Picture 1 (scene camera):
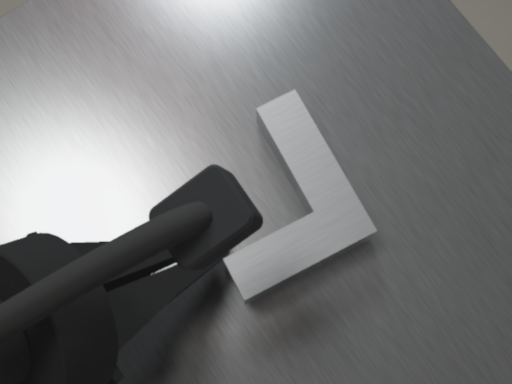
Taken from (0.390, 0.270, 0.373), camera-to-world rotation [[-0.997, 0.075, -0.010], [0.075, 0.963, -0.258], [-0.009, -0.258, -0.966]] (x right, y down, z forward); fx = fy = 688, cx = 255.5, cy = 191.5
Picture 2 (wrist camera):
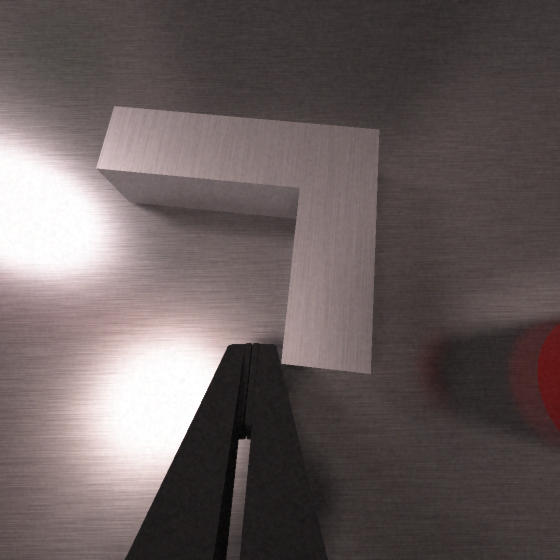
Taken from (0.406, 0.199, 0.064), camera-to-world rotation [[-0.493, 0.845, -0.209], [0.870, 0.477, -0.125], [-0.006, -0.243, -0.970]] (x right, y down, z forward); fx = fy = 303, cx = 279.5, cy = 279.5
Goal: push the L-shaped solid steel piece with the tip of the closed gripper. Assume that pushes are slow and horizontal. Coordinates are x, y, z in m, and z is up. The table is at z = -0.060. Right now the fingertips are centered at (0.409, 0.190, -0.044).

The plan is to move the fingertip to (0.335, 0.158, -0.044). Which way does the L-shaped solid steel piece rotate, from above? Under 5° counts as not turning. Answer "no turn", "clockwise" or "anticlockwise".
no turn
